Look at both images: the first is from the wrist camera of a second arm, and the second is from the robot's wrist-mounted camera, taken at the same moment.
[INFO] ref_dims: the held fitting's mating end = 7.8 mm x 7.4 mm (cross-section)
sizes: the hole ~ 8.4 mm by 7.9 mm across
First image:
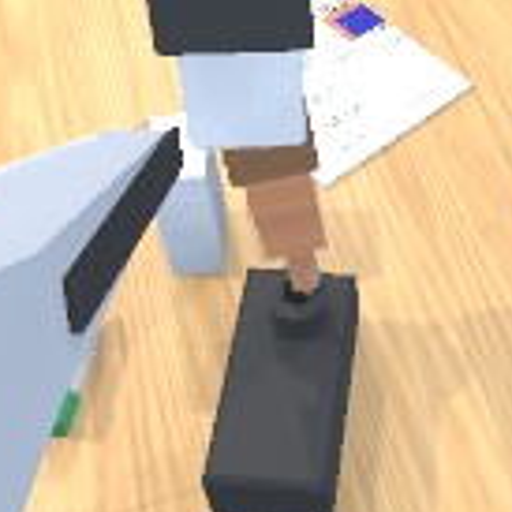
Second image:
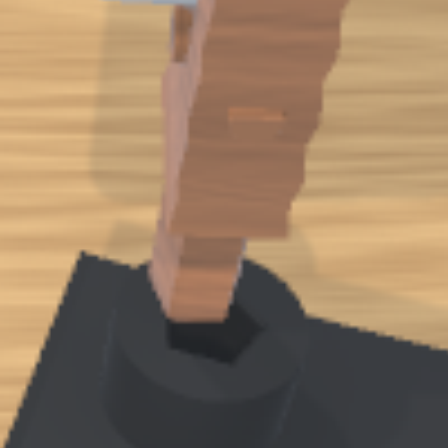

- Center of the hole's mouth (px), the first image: [297, 291]
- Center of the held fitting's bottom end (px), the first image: [305, 282]
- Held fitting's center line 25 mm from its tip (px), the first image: [290, 223]
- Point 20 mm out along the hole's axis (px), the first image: [291, 246]
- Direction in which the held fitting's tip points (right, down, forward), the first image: [0.05, 0.64, 0.76]
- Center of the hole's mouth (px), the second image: [211, 322]
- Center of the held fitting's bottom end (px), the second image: [193, 289]
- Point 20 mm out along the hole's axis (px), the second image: [250, 168]
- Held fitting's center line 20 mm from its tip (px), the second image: [224, 147]
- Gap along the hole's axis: 1.4 mm
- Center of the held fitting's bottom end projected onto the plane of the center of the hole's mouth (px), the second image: [191, 299]
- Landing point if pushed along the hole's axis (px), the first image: [305, 285]

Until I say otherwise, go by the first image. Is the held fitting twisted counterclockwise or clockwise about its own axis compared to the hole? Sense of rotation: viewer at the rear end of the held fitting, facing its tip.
Counterclockwise

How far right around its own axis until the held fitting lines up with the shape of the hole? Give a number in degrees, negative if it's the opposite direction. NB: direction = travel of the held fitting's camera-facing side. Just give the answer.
-16.3

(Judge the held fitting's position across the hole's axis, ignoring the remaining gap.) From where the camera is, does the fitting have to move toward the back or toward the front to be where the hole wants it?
front

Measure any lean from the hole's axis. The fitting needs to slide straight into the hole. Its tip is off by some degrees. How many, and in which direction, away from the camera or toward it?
1.5 degrees, toward the camera.

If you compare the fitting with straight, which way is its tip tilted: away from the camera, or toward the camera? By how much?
Toward the camera, 1.5 degrees

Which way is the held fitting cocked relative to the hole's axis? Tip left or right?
Right

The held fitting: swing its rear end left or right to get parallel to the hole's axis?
Right

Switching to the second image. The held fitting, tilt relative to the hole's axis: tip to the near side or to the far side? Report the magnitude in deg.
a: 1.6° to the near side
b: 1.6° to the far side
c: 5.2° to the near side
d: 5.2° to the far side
d
